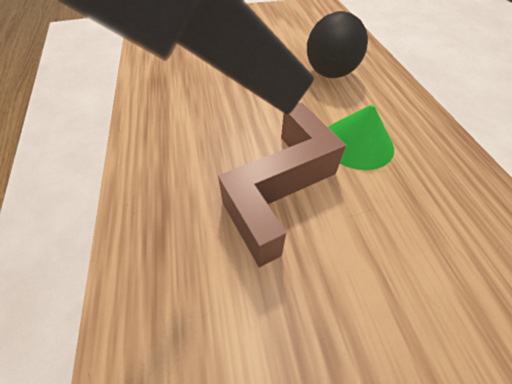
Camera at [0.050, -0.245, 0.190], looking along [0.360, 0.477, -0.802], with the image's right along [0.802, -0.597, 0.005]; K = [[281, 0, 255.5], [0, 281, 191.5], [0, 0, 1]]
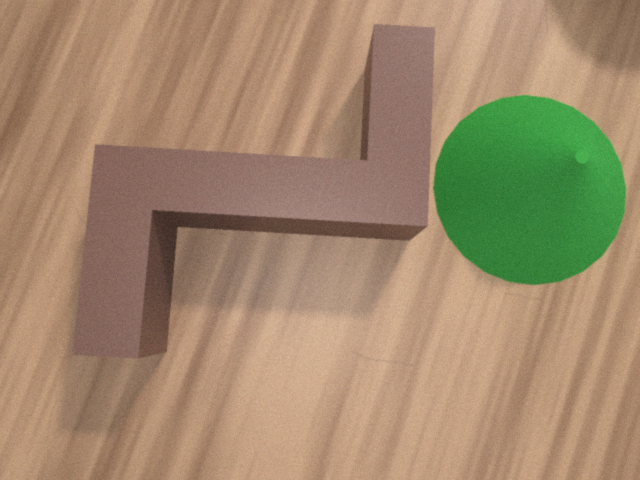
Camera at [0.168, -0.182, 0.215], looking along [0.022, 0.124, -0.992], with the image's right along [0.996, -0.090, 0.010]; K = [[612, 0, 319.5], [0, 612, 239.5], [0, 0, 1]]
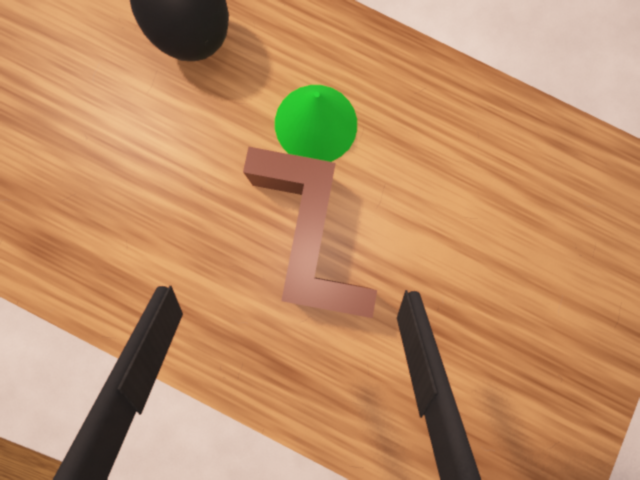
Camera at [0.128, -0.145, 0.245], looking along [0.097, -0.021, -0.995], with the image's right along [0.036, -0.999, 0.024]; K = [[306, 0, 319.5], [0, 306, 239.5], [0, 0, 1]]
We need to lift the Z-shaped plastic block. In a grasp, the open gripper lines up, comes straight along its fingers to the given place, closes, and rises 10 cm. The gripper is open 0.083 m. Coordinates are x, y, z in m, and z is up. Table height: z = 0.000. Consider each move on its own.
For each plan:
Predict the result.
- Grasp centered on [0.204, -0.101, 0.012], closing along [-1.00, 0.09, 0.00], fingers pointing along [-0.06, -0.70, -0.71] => It's held firmly, and lifts cleanly.
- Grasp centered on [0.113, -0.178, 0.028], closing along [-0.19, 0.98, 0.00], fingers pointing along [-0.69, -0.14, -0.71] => A finger hits the Z-shaped plastic block on the way in.
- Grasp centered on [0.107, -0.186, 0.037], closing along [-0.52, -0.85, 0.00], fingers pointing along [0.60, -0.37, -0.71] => A finger hits the Z-shaped plastic block on the way in.
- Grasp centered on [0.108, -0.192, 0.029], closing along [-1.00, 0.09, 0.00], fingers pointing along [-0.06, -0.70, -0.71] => It's held firmly, and lifts cleanly.
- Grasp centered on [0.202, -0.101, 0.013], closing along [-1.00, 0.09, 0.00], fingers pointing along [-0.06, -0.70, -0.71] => It's held firmly, and lifts cleanly.
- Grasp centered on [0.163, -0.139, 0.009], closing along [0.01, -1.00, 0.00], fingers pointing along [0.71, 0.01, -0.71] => It's held firmly, and lifts cleanly.
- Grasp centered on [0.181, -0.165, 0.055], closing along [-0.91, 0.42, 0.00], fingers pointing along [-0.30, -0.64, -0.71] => The fingers miss it, and close on air.
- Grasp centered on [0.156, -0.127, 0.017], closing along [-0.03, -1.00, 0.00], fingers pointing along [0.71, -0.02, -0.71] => It's held firmly, and lifts cleanly.
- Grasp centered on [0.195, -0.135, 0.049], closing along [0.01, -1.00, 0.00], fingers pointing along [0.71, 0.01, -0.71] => The fingers miss it, and close on air.
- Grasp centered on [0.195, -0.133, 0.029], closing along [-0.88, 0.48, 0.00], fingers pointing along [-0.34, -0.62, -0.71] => A finger hits the plastic cone on the way in.
